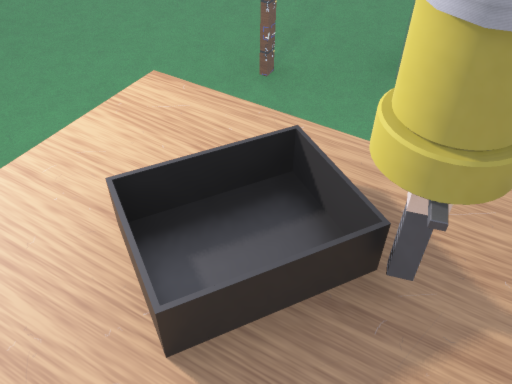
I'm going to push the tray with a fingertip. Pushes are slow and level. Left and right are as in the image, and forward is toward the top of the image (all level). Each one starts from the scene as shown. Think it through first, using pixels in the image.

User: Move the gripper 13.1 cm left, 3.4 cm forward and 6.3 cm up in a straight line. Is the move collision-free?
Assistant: Path of the gripper's tip: (399, 271) to (214, 171)
Height above the table: 1.3 cm to 7.6 cm
After 0.7 cm, a finger hits the tray at (386, 233).
Answer: No

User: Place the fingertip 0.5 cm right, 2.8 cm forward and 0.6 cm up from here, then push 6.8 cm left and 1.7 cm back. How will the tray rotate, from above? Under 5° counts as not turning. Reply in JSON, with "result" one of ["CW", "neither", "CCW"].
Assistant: Center of mass: (241, 231)
Path: (400, 235) to (311, 252)
Looking along the push, its line passes 3.3 cm left of the center of mass.
Pushing on the left turns it clockwise.
Answer: {"result": "CW"}

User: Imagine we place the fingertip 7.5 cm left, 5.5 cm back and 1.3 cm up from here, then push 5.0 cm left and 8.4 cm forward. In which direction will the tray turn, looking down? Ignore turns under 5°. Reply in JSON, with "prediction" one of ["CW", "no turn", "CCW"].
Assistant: Center of mass: (241, 231)
Path: (301, 330) to (225, 227)
Looking along the push, its line passes 1.3 cm left of the center of mass.
Pushing on the left turns it clockwise.
Answer: {"prediction": "CW"}
